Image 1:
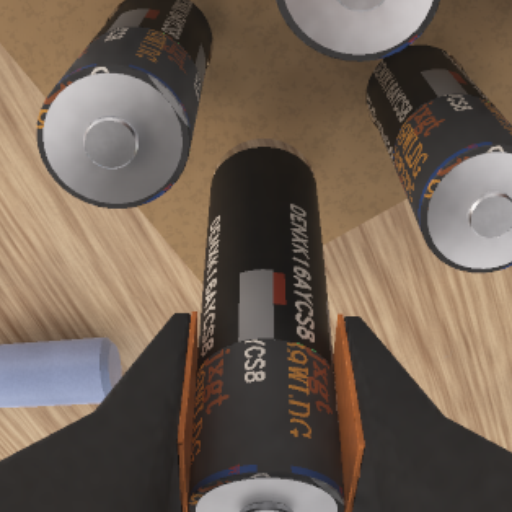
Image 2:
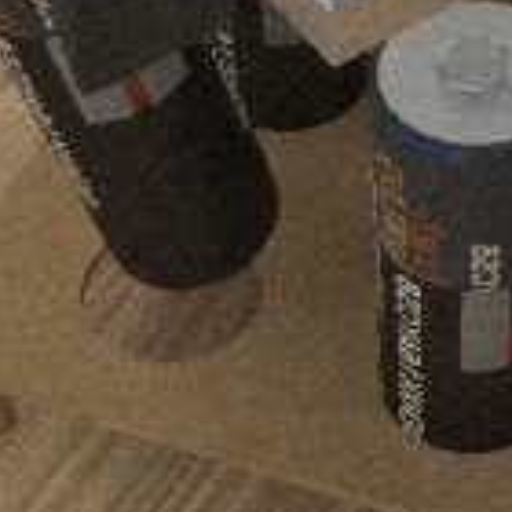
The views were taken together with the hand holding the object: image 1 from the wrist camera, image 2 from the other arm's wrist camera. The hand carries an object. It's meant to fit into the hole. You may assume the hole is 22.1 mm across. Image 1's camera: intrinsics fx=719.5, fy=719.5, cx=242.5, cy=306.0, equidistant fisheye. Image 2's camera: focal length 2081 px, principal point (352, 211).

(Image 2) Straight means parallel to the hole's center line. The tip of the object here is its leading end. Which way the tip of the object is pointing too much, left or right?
It points too much to the right.
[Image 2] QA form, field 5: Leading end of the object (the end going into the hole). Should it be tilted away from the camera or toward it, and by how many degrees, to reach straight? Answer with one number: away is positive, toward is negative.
-5°
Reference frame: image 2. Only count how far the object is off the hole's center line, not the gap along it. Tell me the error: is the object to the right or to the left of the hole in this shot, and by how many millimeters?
To the right, 3.8 millimeters
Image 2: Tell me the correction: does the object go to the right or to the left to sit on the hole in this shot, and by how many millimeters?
To the left, 3.8 millimeters
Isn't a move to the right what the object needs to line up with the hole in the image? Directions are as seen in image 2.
No
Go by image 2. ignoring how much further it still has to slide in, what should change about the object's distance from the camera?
make it closer
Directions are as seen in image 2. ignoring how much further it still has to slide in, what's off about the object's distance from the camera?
it's too far
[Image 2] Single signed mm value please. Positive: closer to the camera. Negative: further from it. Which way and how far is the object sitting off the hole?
-2.0
